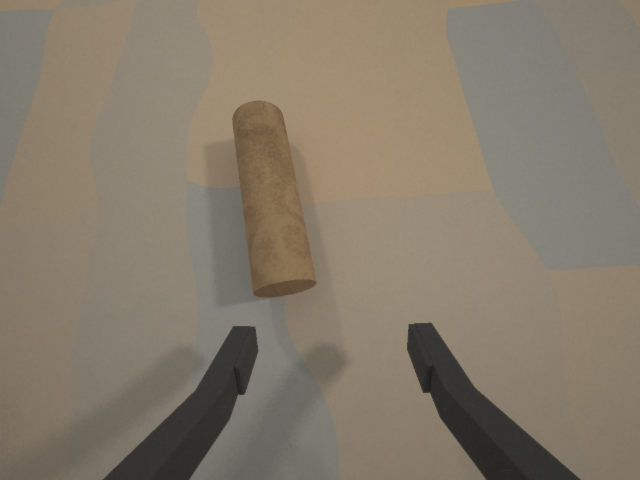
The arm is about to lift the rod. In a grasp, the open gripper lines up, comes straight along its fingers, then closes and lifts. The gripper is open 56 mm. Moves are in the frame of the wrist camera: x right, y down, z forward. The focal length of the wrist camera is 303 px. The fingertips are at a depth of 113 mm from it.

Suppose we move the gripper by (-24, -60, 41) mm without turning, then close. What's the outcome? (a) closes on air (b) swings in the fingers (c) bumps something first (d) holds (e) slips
d

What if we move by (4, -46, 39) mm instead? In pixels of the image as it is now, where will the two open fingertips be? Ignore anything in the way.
(281, 222) and (393, 219)

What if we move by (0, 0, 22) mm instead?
(267, 322) and (392, 320)

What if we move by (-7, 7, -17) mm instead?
(225, 377) and (401, 375)

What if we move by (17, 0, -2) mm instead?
(302, 340) and (456, 338)
